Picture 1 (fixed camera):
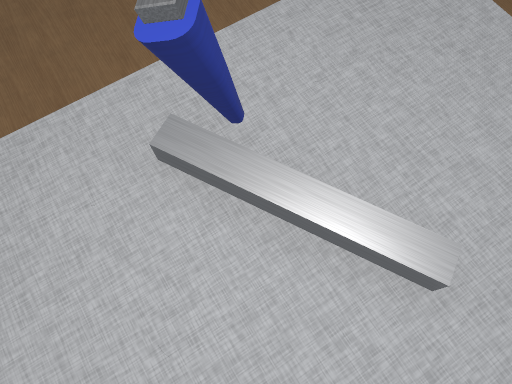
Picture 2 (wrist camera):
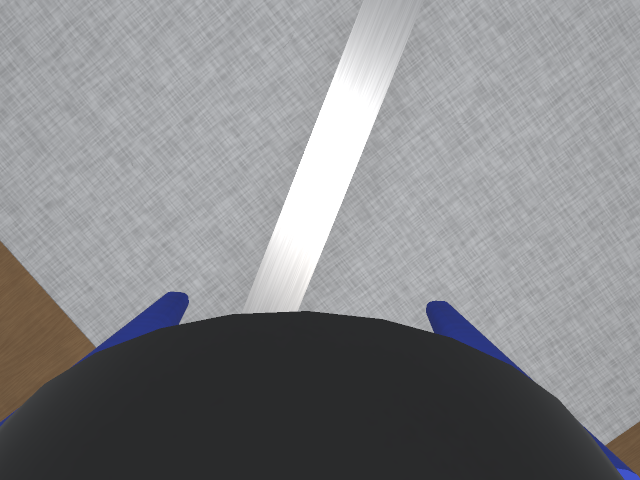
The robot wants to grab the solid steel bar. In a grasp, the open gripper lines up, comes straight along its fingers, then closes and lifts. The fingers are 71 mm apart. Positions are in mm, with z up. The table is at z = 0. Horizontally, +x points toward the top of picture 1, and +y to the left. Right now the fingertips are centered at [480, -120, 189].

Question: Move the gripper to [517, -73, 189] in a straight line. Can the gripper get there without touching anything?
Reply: Yes.
